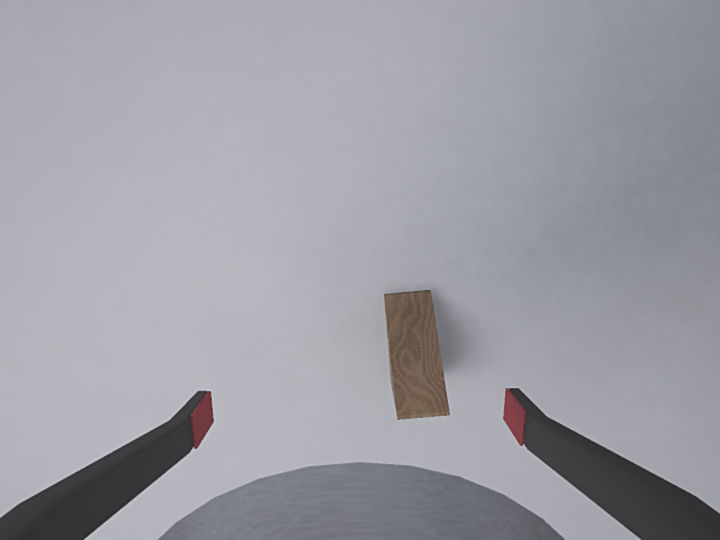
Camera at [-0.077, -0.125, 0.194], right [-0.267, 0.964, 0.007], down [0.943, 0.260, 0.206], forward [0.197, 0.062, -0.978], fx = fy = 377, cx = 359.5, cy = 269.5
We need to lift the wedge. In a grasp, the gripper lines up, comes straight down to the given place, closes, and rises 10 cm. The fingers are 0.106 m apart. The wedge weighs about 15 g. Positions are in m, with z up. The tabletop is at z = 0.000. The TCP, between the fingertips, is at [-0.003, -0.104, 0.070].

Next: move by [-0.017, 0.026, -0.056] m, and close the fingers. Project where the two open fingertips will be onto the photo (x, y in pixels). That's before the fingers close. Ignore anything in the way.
[311, 327] and [521, 325]

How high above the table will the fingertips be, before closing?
0.014 m

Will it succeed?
Yes

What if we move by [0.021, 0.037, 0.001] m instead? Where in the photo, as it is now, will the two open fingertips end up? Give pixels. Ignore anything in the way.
[297, 480] and [577, 477]

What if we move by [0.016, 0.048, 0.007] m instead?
[328, 486] and [621, 483]
